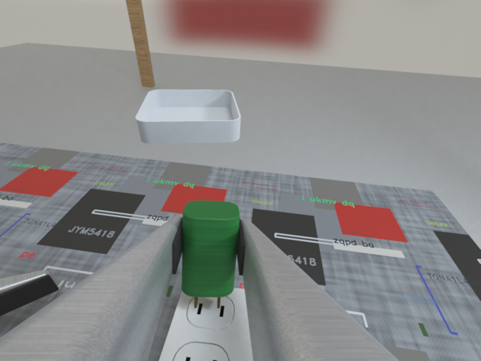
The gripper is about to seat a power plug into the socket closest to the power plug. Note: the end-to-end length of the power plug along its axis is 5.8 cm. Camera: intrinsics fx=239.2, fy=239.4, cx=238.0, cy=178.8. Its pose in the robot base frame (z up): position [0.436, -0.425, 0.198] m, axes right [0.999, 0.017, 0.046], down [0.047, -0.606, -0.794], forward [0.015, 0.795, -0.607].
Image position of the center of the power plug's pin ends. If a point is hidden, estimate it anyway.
(207, 304)

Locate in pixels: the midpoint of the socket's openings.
(210, 309)

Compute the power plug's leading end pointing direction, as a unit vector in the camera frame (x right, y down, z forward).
[-0.07, 0.97, 0.25]

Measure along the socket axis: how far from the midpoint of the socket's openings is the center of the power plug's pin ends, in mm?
2.7 mm

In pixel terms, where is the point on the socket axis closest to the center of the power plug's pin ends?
(210, 306)

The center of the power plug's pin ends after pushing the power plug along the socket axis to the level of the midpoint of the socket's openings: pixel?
(207, 307)

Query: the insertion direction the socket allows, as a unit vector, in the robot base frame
[-0.01, -0.20, -0.98]

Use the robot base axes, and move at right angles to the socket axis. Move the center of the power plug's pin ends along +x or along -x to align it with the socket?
+x

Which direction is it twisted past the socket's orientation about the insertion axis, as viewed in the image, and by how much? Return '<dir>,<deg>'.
counterclockwise,7

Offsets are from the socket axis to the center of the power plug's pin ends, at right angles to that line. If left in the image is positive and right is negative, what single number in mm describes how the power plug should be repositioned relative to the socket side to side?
-2.1 mm

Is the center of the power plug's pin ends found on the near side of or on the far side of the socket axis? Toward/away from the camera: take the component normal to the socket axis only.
far side

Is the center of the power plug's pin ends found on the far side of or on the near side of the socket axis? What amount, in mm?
1.5 mm to the far side

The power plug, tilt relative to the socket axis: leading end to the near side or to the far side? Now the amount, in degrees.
11° to the near side
